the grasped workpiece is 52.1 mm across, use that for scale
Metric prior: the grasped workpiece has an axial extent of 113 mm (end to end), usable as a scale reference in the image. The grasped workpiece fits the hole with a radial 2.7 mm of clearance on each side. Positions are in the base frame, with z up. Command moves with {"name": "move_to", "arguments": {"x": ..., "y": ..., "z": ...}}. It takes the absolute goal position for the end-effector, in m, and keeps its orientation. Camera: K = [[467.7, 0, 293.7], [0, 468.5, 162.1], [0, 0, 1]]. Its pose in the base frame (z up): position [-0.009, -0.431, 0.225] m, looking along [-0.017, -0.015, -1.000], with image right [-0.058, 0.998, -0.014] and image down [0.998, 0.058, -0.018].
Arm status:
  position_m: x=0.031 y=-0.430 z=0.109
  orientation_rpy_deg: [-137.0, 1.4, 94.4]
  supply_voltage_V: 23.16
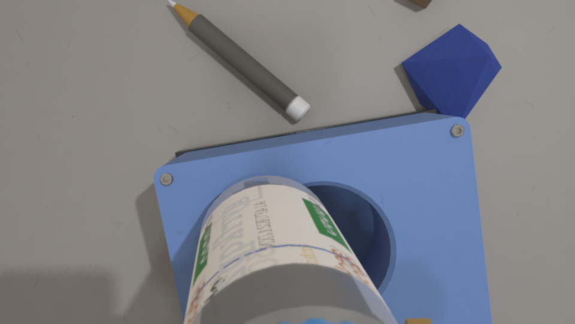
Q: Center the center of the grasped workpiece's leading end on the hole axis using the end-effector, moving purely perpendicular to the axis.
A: {"name": "move_to", "arguments": {"x": 0.038, "y": -0.407, "z": 0.107}}
